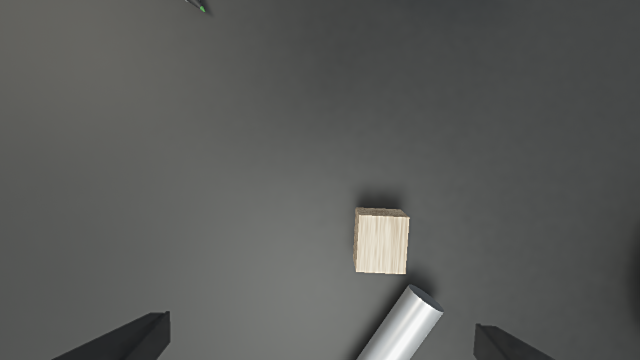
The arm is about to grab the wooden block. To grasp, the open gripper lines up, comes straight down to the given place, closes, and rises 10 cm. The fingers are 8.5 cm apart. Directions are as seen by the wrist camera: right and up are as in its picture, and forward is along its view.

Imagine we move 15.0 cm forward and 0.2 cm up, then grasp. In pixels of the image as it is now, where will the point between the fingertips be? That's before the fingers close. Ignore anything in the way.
[320, 236]

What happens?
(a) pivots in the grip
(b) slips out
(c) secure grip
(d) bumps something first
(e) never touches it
d

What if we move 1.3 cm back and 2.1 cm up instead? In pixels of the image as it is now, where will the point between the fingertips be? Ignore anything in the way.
[321, 267]

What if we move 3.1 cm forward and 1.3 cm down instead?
[320, 331]

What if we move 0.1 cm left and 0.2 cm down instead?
[317, 338]

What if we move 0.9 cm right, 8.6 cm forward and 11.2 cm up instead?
[336, 48]

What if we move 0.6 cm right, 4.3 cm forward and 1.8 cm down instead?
[336, 328]

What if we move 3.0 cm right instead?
[427, 332]
